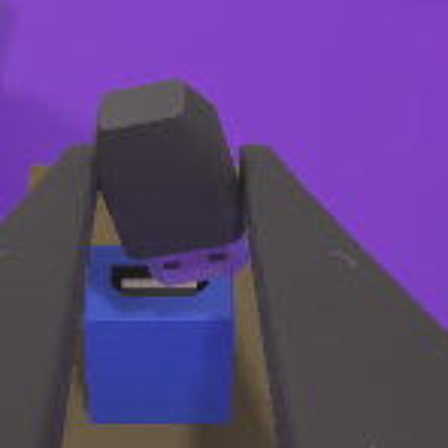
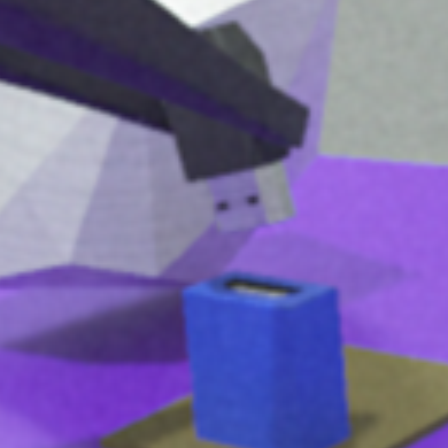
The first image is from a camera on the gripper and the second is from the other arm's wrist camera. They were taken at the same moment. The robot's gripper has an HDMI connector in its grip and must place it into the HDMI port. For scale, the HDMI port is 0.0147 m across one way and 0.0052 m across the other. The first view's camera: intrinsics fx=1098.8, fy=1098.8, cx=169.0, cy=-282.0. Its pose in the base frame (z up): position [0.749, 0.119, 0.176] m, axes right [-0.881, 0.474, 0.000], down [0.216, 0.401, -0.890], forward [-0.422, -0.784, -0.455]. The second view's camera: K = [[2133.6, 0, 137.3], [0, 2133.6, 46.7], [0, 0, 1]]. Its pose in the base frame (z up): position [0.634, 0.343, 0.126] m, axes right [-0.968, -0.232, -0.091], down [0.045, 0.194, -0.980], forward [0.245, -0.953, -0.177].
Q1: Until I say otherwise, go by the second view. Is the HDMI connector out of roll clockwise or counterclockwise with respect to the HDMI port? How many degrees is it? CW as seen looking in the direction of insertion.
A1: 0 degrees
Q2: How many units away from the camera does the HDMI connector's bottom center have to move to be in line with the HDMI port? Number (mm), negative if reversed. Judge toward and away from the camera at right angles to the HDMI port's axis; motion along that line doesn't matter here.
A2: 9.2
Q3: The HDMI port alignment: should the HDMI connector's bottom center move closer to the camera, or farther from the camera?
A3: Farther
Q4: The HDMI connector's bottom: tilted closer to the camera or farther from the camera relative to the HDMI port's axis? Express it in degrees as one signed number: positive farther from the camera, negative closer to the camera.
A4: -10
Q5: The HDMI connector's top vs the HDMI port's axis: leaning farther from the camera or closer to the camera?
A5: Farther
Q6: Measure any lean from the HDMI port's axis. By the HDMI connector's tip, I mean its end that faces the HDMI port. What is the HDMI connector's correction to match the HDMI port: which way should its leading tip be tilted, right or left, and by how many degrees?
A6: Left, 11 degrees
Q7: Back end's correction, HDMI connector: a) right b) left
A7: a
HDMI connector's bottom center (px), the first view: [201, 267]
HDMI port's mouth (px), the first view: [159, 280]
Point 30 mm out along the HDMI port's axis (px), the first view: [158, 135]
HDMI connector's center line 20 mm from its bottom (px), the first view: [164, 166]
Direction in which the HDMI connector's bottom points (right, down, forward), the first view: [0.25, 0.87, 0.43]
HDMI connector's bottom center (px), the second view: [254, 226]
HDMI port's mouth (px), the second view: [259, 287]
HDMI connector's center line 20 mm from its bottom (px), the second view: [219, 100]
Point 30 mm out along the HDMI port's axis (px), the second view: [244, 103]
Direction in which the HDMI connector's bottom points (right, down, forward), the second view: [0.26, 0.96, -0.01]
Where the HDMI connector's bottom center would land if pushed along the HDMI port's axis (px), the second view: [261, 305]
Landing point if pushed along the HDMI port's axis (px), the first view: [200, 325]
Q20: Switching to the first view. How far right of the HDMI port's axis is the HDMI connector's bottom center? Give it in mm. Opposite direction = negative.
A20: 6.0
